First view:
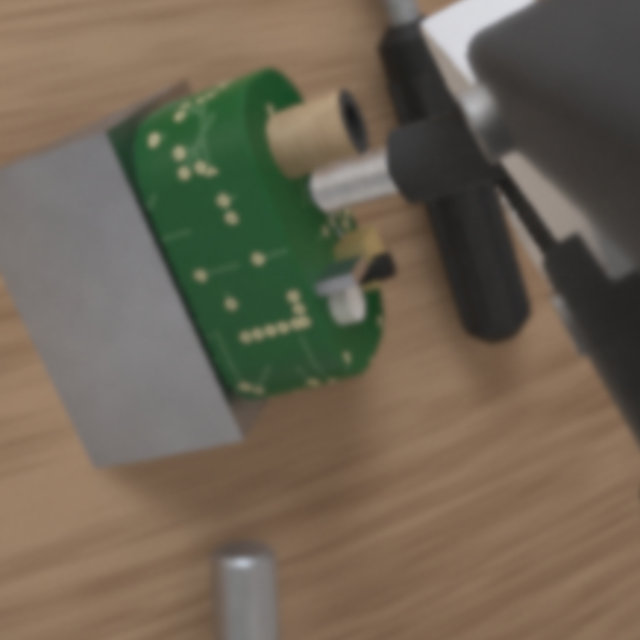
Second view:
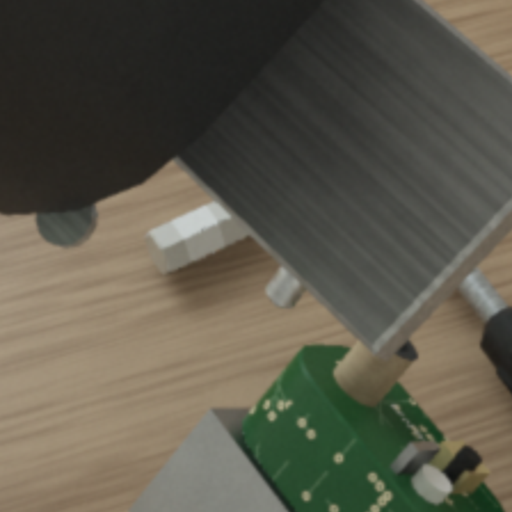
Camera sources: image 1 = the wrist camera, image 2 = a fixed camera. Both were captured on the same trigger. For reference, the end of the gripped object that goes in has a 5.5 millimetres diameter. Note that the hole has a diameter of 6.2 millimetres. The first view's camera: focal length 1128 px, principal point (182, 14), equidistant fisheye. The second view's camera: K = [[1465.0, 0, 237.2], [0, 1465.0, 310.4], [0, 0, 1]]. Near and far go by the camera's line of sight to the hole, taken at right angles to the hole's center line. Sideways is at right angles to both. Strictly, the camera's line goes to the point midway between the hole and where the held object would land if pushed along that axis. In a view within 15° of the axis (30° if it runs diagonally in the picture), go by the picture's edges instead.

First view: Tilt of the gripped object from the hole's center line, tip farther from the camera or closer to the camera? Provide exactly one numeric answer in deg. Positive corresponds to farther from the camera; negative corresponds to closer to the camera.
5
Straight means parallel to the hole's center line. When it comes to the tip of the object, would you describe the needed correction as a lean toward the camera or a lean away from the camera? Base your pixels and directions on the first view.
Toward
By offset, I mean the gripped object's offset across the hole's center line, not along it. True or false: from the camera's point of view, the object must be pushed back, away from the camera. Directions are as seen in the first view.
True
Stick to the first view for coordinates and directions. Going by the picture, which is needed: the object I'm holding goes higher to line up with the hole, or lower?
higher
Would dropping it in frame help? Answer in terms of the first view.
No
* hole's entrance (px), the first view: (353, 122)
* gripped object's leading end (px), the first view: (318, 191)
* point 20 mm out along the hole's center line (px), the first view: (476, 78)
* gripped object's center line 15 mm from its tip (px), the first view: (436, 156)
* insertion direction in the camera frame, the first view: [-0.84, 0.35, 0.41]
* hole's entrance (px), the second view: (394, 340)
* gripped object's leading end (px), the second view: (277, 300)
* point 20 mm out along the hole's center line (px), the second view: (462, 260)
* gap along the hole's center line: 6.5 mm
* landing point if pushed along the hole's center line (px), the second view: (254, 329)
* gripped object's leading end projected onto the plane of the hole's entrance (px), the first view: (268, 207)
